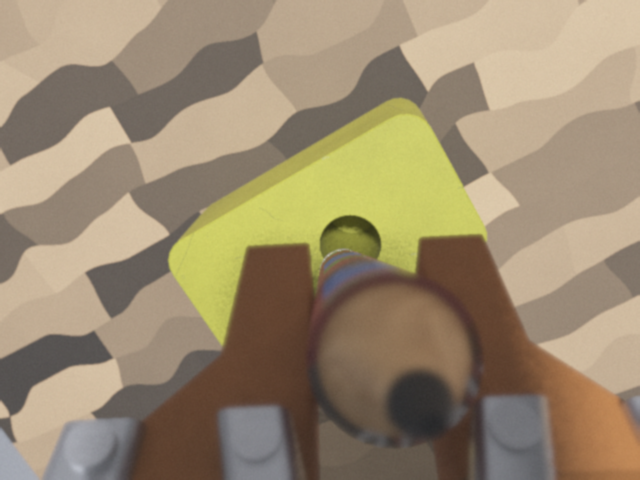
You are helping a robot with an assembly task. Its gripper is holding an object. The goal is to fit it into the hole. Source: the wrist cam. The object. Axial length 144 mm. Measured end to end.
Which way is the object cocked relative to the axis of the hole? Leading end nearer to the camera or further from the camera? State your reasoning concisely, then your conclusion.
Leading end at [343, 273]
50 mm back along its center line: [351, 286]
If it were straight, that would be at [334, 365]
The difference has a component of 74.4 px nearer to the camera
At about 4.74 px/mm, that's 74.4 / 4.74 = 15.7 mm
Its rear end leans asin(15.7 / 50) = 18° that way, so its leading end points further from the camera
So: further
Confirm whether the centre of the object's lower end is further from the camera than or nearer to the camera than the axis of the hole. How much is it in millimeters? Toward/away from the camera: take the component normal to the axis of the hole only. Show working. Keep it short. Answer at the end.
Leading end at [343, 273], hole at [350, 244]
Gap along the axis ≈ 23.0 mm
Pushed straight in, it lands at [346, 245]
Its miss has a component of 1.6 px further from the camera
Scale that way ≈ 3.17 px/mm
Offset = 1.6 / 3.17 = 0.5 mm
So: further, 0.5 mm
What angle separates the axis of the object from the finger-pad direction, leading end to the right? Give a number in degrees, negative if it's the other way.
-1
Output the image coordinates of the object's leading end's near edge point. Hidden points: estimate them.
[345, 252]
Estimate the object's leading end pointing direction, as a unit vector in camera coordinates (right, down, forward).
[0.02, 0.00, 1.00]
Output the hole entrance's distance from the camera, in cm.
19.7 cm
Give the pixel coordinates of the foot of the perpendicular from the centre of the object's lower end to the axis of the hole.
[348, 272]
